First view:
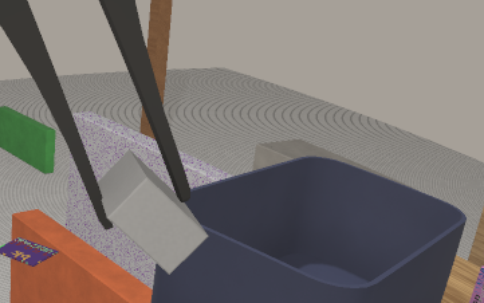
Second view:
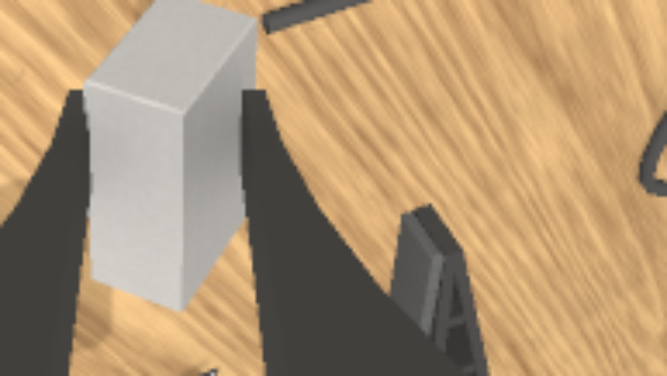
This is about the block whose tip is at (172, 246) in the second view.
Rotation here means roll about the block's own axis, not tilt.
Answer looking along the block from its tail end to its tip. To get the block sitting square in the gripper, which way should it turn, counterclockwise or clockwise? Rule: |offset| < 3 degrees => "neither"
Counterclockwise

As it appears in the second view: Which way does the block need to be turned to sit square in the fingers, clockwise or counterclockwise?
Counterclockwise

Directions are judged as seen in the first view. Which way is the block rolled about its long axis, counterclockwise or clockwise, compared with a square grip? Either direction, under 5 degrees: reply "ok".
Counterclockwise

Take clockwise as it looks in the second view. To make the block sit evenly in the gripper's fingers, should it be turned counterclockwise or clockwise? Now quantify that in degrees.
27 degrees counterclockwise
